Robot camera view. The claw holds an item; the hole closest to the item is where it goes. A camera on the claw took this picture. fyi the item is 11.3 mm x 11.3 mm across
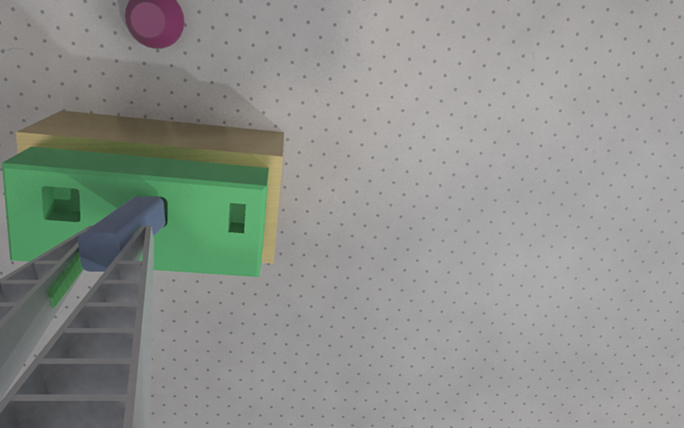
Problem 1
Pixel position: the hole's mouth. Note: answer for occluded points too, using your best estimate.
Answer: (150,211)

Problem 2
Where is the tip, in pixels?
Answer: (147,212)

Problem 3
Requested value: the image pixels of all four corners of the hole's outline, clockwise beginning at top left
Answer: (133,194), (167,197), (167,228), (133,225)

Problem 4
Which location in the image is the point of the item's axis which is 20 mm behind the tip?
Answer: (126,230)

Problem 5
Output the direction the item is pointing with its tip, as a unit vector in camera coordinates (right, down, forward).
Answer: [0.00, -0.27, 0.96]

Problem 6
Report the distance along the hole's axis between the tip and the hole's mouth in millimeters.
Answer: 4.2 mm

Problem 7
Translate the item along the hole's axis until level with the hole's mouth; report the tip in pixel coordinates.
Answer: (150,208)

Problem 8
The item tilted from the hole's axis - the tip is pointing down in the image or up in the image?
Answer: down

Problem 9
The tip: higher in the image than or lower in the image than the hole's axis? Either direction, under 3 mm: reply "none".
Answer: none

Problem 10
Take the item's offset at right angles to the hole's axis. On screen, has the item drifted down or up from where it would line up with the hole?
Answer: Up

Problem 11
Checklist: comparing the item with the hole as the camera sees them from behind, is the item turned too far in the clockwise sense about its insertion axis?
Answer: No

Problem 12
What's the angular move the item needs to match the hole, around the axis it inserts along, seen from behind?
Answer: 6.5 degrees clockwise

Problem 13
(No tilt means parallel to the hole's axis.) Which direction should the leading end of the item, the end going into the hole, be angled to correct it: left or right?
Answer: left
